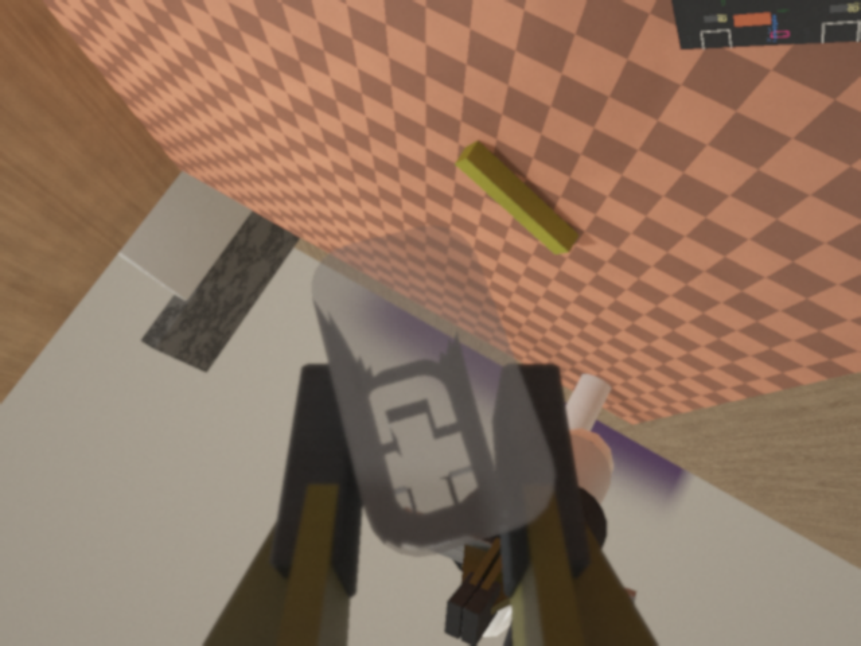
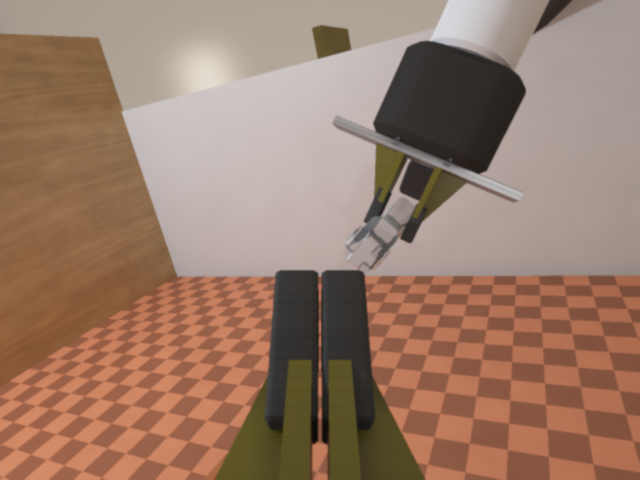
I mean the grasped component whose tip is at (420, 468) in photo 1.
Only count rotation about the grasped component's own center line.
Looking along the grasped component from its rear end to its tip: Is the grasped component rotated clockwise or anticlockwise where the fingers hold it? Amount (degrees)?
17 degrees anticlockwise
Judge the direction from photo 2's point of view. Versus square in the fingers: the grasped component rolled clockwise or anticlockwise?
Clockwise
